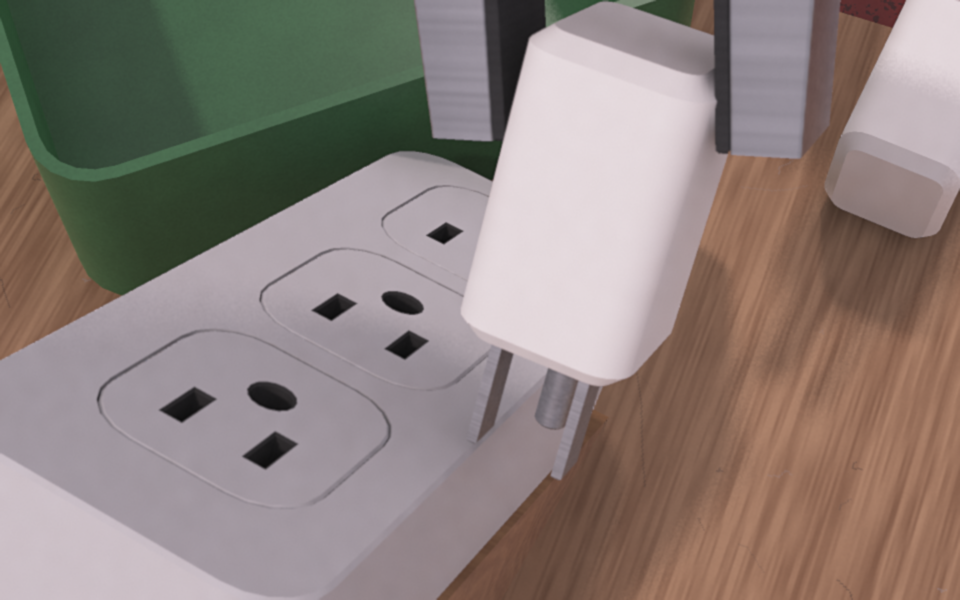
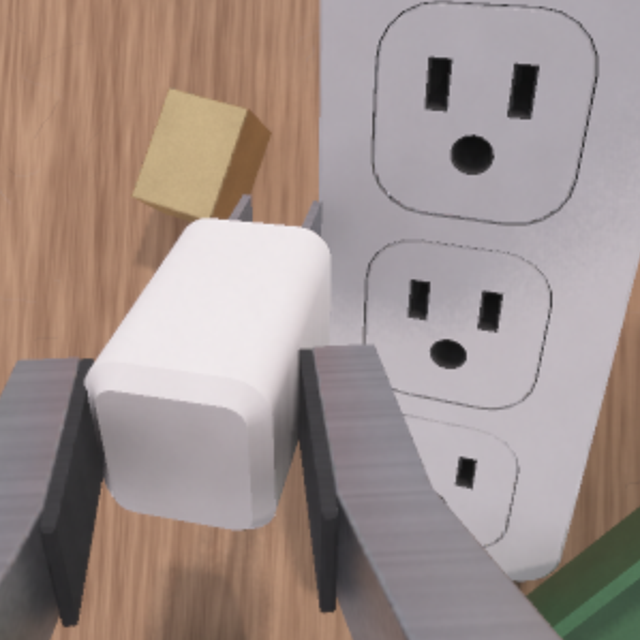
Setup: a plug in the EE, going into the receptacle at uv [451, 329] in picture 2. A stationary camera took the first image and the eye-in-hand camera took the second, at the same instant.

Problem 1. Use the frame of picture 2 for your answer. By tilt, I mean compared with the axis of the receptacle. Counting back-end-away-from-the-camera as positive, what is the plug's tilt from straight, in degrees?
-1.6 degrees
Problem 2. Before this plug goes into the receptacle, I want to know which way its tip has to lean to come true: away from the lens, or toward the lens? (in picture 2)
Toward the lens
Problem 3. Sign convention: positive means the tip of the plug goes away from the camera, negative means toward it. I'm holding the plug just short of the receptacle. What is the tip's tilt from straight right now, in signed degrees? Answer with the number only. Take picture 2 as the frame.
1.6
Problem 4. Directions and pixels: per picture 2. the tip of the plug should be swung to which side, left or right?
right
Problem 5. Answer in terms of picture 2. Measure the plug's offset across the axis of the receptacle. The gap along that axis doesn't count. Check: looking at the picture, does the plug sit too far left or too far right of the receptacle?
Too far left
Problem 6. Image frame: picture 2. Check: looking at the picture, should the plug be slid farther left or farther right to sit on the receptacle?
Farther right
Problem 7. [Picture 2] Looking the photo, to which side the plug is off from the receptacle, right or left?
Left
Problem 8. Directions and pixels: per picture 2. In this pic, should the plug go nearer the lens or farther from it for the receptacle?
Farther
